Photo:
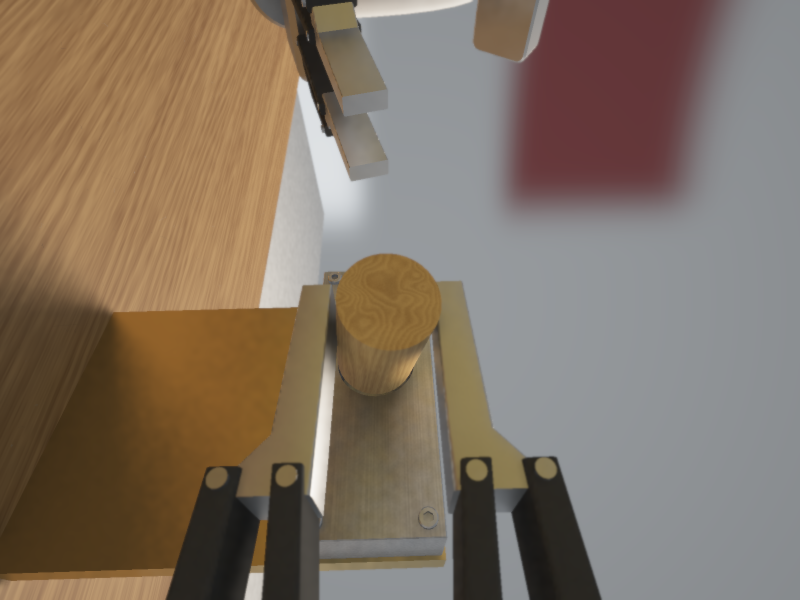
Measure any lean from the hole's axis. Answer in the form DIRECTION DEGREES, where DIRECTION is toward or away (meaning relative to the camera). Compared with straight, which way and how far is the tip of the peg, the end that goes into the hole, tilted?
away 16

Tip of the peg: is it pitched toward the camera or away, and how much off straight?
Away, 16°

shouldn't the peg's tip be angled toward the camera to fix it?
yes

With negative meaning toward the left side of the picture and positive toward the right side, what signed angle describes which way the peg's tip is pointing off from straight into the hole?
-6°
